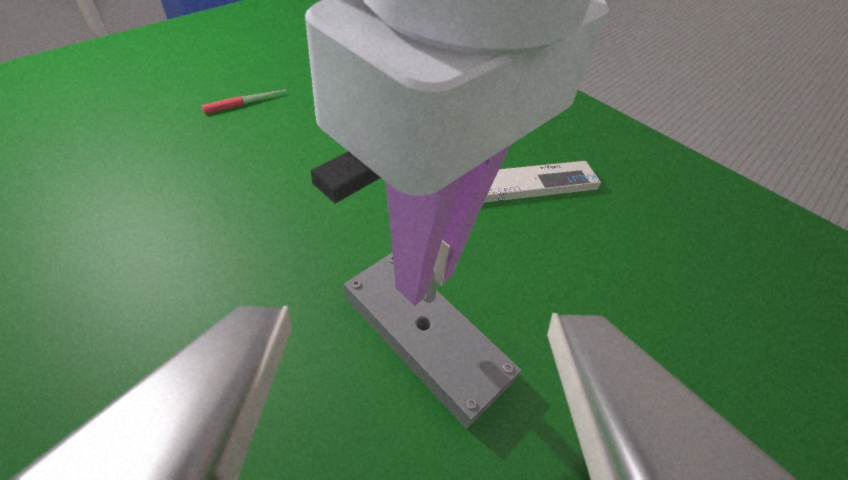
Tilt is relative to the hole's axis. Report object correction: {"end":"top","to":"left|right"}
{"end":"top","to":"right"}
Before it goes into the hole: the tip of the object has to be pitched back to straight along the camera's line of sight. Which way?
Toward the lens
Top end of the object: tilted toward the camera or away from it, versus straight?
Toward
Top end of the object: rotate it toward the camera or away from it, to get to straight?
Away
